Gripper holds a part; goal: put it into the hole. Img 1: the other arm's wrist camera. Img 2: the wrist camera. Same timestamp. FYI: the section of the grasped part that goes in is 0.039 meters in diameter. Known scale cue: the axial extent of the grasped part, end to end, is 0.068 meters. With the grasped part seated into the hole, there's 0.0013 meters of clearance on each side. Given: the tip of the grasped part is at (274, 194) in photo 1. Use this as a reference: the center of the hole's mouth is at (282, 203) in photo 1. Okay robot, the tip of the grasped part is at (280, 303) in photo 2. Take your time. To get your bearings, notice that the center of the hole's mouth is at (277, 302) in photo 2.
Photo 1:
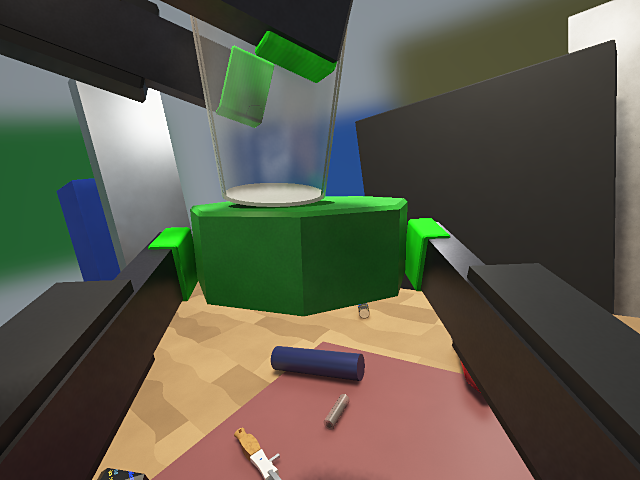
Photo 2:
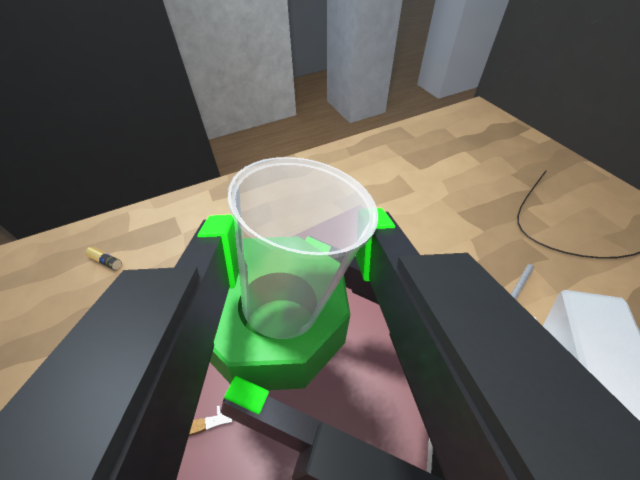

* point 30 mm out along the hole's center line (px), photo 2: (274, 264)
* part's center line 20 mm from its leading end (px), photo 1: (273, 139)
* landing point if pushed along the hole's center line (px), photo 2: (281, 308)
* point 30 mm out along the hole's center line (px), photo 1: (278, 123)
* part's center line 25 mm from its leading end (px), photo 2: (288, 273)

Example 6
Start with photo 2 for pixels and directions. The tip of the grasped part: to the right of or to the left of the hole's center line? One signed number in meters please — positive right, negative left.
0.002

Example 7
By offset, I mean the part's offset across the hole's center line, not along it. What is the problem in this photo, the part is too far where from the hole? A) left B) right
B

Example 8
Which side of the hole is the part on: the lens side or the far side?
the lens side
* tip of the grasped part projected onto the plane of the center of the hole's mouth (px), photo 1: (275, 204)

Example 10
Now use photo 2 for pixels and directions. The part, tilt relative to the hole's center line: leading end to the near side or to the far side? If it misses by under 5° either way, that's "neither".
neither

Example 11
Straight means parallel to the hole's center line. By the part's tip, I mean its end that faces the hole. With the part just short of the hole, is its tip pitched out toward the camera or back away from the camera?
Back away from the camera
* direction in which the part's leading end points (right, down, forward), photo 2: [-0.19, 0.69, 0.70]

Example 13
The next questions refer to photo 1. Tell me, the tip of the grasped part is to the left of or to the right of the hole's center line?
left

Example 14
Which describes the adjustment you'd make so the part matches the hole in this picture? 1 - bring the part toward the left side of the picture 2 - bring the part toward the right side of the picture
2
